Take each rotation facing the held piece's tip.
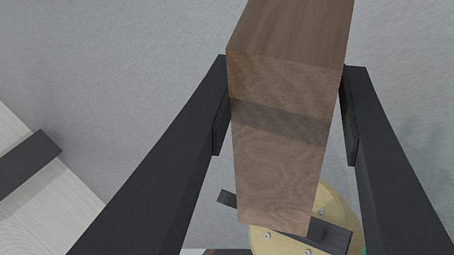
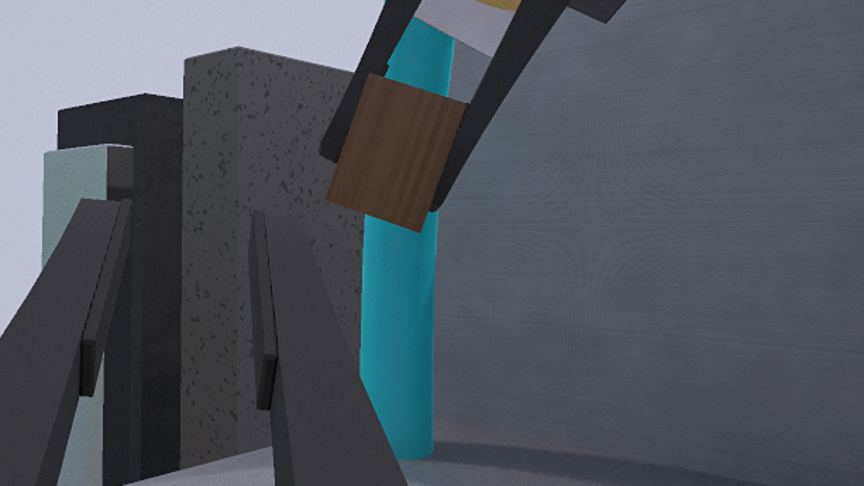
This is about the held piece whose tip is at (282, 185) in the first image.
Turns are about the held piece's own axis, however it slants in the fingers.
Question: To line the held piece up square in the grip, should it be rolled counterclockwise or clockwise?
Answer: clockwise
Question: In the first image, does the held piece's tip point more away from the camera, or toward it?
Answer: away
